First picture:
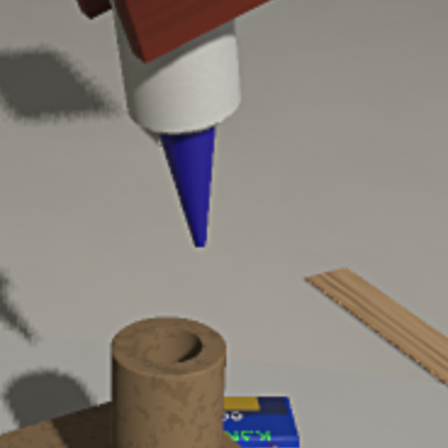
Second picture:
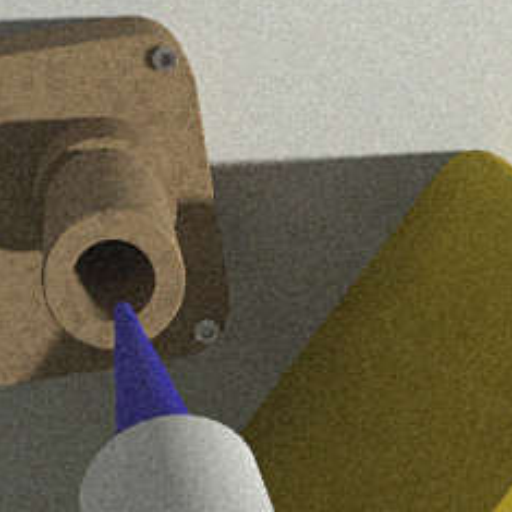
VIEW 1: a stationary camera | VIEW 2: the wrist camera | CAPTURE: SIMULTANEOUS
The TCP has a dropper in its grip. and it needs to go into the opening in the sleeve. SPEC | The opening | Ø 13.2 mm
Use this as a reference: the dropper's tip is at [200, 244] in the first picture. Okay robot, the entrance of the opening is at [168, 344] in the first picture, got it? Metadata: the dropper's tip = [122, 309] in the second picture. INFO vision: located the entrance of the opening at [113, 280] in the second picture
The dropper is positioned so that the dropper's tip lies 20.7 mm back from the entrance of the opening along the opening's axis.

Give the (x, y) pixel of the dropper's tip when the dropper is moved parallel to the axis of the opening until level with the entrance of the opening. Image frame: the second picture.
[115, 244]
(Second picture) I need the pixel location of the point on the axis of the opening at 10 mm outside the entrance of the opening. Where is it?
[116, 312]
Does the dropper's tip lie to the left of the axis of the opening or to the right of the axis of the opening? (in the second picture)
right
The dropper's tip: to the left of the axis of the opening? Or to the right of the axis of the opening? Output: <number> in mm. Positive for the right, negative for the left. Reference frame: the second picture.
+0.9
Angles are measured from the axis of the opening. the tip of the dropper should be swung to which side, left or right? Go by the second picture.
right
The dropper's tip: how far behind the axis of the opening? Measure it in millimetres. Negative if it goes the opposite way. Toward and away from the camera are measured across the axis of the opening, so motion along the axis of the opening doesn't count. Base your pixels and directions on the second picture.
-5.7
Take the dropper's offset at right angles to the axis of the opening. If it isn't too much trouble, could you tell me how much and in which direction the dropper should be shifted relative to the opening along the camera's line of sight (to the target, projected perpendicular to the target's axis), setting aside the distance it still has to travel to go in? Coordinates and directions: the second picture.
5.7 mm away from the camera
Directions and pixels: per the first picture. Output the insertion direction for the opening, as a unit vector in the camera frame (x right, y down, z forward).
[0.00, 0.88, 0.48]
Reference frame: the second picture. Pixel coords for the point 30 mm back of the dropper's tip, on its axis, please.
[170, 495]
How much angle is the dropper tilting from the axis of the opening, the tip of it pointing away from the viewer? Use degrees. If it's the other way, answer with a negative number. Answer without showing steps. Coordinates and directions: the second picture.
-11
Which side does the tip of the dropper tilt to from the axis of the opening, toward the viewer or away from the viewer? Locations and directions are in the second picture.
toward
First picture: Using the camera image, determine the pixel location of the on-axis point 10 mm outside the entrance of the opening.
[169, 299]
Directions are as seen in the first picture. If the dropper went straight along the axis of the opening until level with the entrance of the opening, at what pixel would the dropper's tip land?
[196, 340]
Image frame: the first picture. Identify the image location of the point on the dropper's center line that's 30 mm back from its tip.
[183, 100]
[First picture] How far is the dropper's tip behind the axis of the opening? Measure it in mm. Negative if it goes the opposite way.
+2.0
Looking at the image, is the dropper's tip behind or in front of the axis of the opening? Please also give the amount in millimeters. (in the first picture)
behind, 2.0 mm
